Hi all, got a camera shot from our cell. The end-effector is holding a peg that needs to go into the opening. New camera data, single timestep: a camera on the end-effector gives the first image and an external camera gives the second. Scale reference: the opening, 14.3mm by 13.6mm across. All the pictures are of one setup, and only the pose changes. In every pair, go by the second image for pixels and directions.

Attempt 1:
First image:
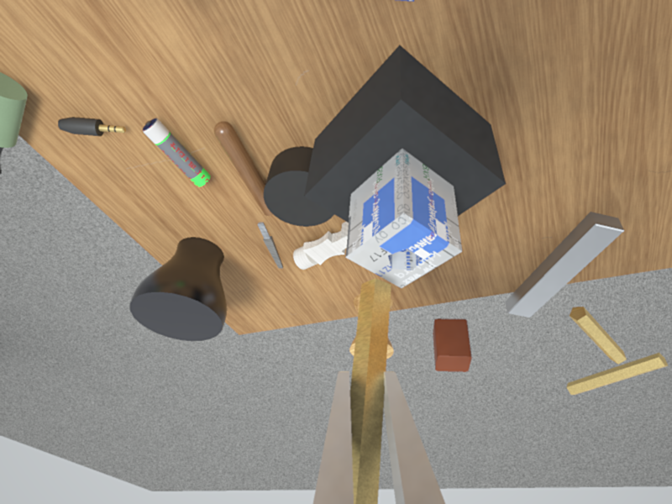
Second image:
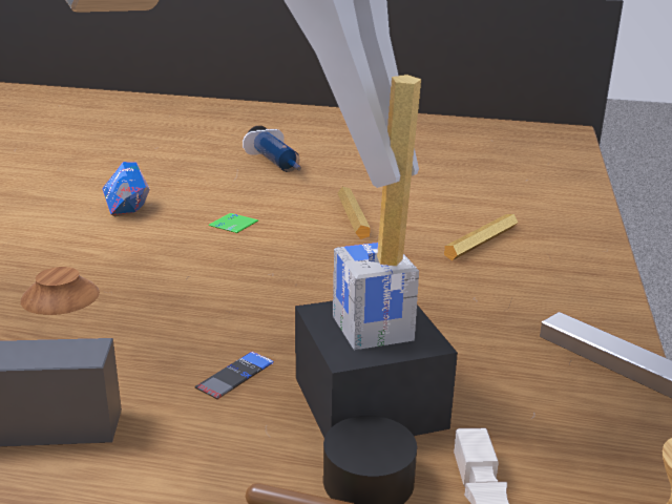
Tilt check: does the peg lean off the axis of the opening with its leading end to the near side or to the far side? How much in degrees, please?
4 deg to the far side
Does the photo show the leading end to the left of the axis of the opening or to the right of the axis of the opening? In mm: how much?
4 mm right
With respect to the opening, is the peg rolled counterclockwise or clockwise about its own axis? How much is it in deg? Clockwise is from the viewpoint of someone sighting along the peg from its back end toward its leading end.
10 deg counterclockwise
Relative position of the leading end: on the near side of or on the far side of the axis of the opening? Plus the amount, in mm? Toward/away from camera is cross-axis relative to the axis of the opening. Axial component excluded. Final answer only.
15 mm to the near side
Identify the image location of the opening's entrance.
[380, 257]

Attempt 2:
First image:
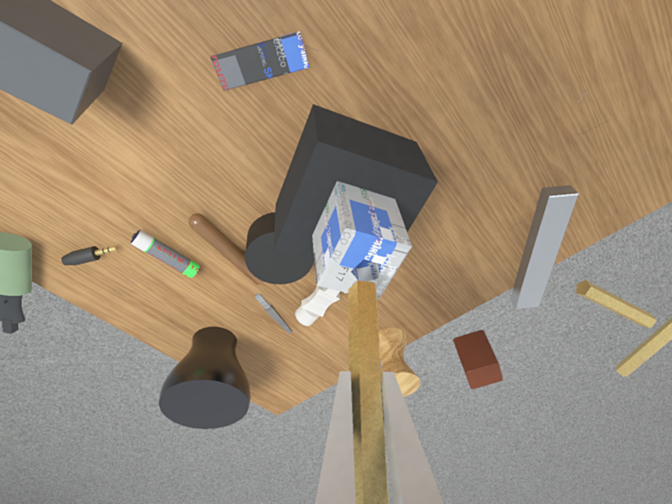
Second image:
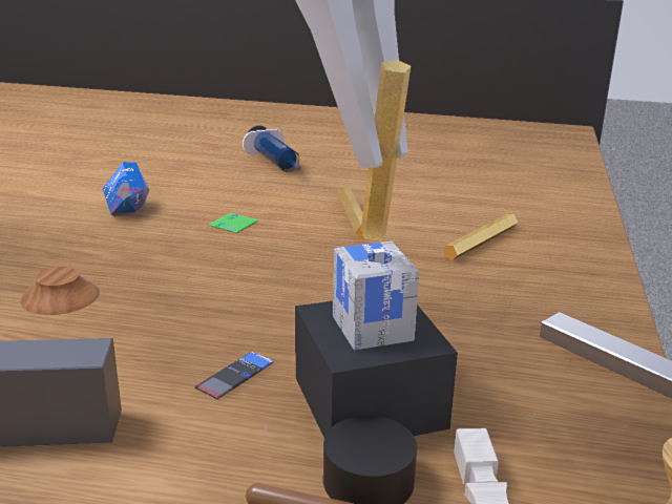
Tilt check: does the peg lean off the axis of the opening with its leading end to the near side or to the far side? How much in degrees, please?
13 deg to the far side
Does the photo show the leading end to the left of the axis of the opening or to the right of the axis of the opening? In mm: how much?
4 mm left
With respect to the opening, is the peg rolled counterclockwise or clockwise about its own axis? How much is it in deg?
13 deg counterclockwise
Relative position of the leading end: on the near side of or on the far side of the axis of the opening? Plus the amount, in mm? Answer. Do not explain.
1 mm to the near side
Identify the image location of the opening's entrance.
[380, 257]

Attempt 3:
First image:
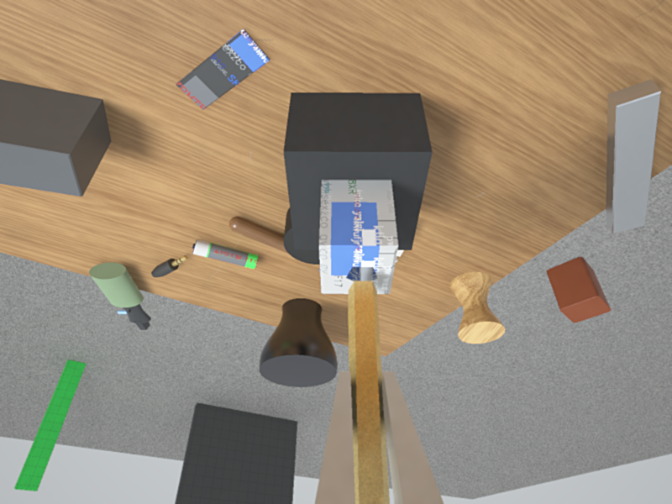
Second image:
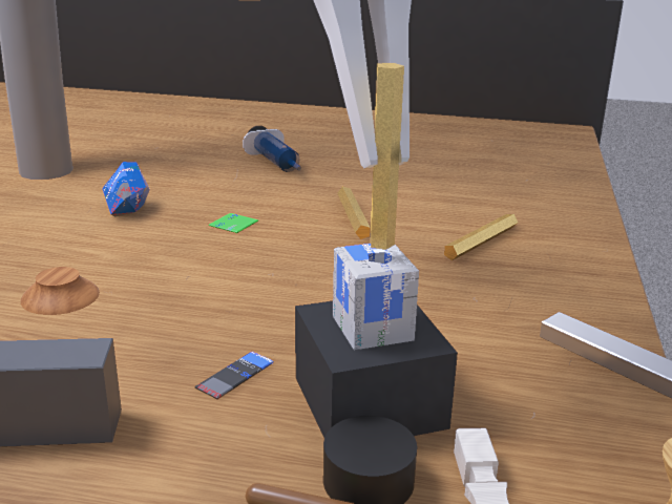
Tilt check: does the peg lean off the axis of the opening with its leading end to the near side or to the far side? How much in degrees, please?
0 deg
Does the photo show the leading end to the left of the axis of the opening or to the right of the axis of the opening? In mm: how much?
0 mm
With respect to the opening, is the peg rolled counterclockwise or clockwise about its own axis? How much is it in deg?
0 deg
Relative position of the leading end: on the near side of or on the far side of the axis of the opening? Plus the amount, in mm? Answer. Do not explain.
0 mm
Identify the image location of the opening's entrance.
[380, 257]

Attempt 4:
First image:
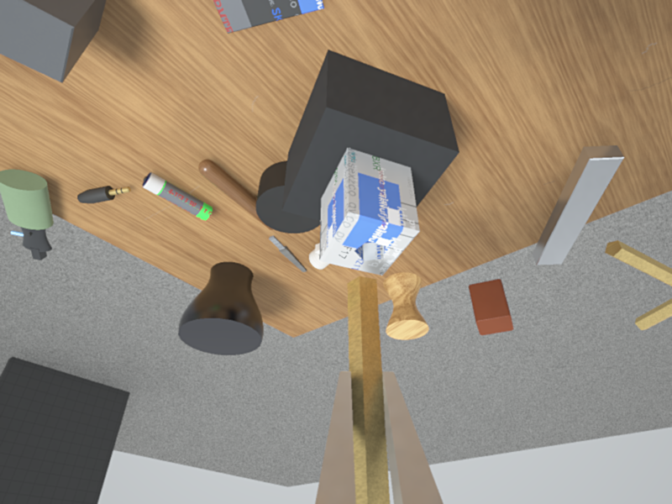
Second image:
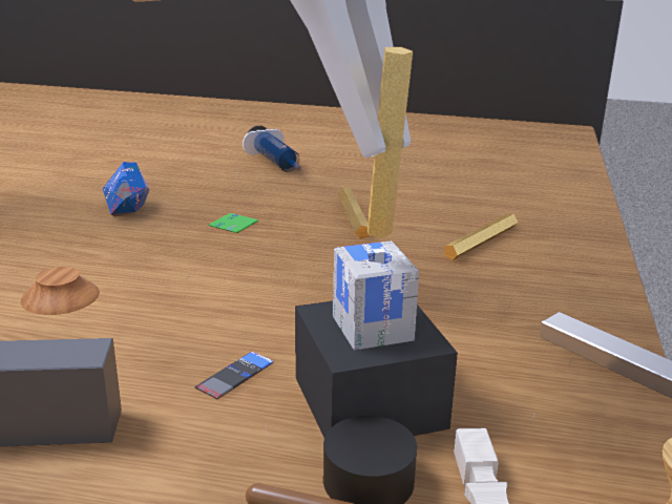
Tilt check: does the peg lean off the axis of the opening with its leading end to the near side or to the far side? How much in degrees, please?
3 deg to the far side
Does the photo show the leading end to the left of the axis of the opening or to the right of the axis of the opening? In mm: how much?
2 mm left
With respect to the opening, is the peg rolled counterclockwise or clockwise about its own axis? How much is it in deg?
1 deg counterclockwise
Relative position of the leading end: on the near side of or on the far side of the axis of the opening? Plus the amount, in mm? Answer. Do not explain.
4 mm to the near side
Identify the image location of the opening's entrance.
[380, 257]

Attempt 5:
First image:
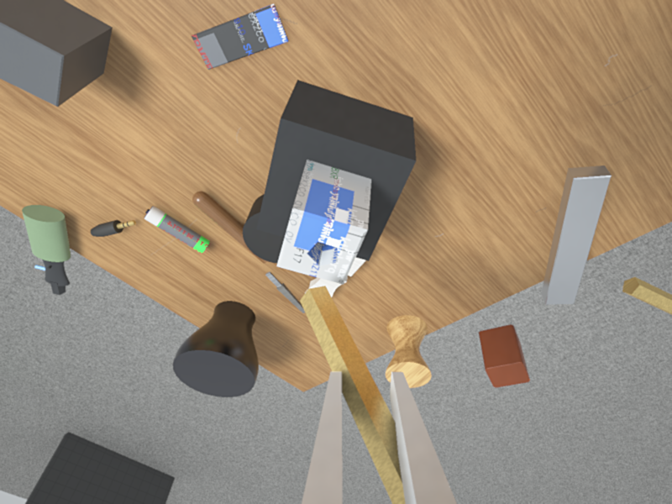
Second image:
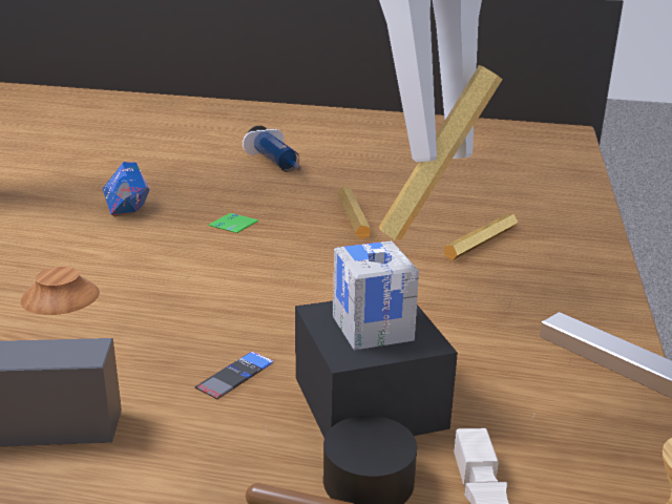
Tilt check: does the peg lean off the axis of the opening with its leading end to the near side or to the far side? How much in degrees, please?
12 deg to the near side
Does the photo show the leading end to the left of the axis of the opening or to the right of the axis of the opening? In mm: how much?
4 mm right
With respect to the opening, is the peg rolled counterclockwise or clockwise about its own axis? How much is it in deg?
1 deg counterclockwise
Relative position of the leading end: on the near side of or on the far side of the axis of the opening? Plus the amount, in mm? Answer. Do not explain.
8 mm to the near side
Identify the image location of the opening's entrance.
[380, 257]

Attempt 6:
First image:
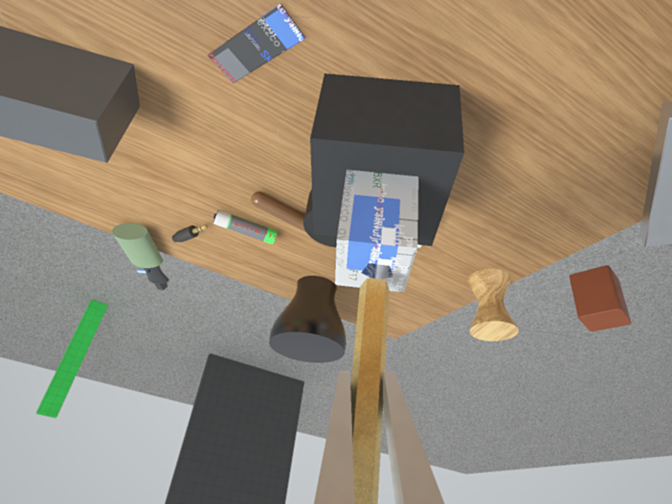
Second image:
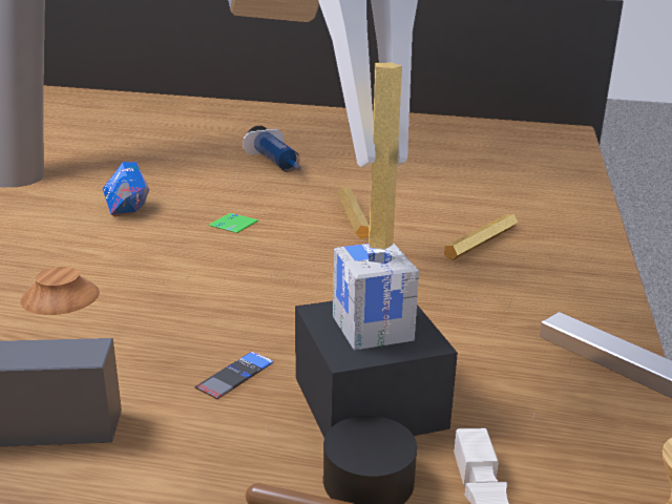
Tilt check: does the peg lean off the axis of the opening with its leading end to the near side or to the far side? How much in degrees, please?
0 deg
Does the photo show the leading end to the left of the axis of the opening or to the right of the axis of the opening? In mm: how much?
1 mm left
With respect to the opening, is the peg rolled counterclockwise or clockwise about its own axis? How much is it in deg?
0 deg
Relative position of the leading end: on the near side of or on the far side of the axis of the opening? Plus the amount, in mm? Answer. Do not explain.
0 mm
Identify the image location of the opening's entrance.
[380, 257]
